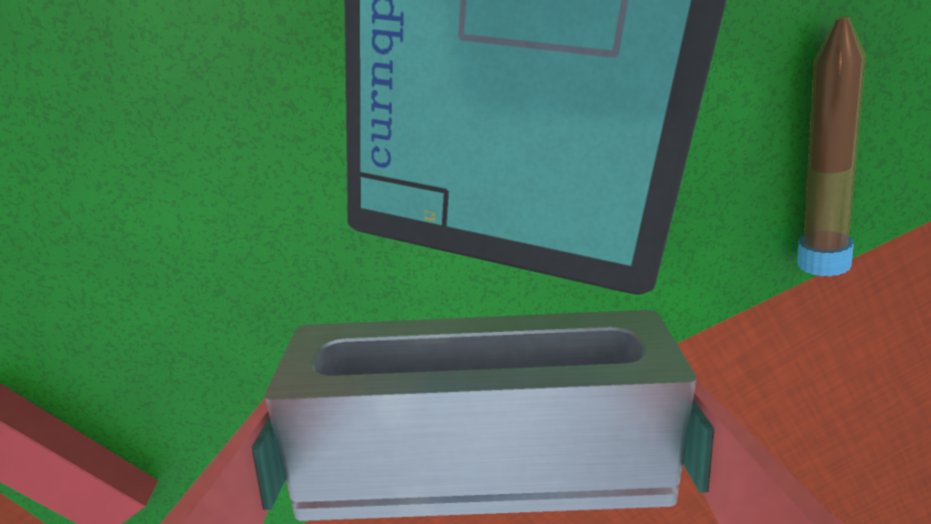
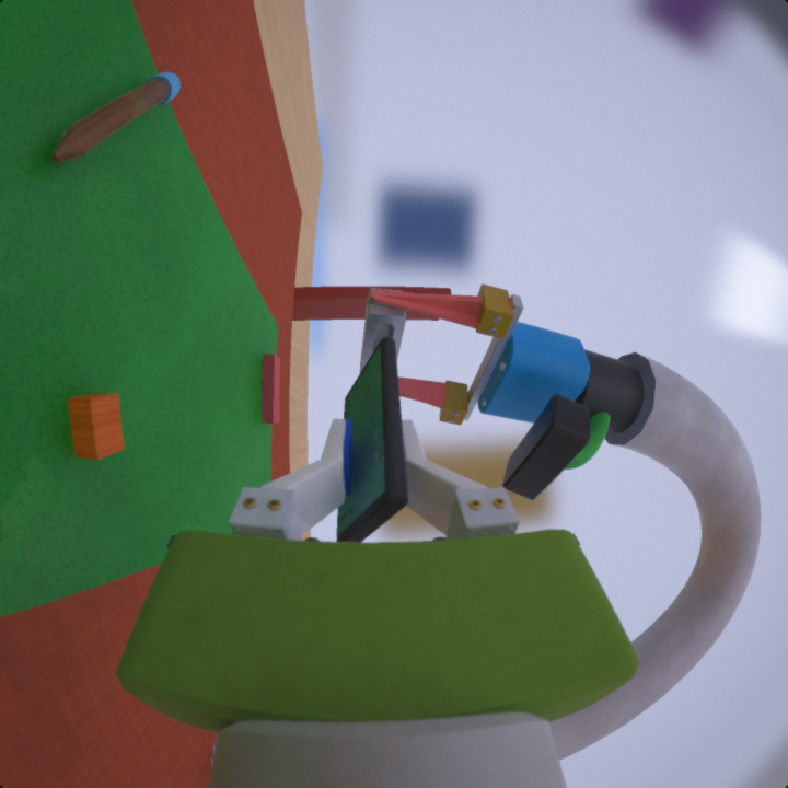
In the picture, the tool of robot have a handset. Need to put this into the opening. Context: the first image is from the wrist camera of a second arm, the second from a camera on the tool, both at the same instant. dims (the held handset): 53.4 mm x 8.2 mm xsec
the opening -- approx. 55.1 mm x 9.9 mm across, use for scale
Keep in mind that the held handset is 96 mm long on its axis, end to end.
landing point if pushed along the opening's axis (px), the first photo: (493, 326)
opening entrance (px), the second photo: (379, 358)
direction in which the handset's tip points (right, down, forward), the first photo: [-0.08, 0.90, 0.43]
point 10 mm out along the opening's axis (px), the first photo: (475, 298)
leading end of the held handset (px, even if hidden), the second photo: (368, 371)
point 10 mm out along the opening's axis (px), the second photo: (380, 370)
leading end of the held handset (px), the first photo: (491, 253)
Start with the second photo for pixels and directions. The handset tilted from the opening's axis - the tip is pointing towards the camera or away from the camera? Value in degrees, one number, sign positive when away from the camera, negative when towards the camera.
7
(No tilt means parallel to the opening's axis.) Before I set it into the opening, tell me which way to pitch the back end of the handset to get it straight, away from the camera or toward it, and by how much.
Away from the camera by 7°
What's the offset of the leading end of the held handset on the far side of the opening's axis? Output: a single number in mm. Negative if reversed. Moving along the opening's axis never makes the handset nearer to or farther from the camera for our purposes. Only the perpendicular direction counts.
-4
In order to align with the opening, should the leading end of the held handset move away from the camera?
yes
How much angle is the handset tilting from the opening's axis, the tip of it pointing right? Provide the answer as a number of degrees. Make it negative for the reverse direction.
-1
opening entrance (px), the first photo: (477, 350)
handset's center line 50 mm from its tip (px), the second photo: (367, 440)
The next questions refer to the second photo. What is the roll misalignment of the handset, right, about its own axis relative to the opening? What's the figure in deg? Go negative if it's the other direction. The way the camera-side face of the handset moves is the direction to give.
21
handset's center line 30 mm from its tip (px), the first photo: (511, 67)
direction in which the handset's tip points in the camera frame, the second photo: [-0.05, -0.68, 0.73]
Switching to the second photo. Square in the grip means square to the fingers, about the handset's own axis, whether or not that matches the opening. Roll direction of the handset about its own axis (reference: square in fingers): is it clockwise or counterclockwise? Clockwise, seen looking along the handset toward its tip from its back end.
clockwise
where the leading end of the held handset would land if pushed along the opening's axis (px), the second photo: (368, 354)
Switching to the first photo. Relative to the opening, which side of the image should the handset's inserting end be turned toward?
Right
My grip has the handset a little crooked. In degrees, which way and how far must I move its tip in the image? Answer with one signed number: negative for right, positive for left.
-7°
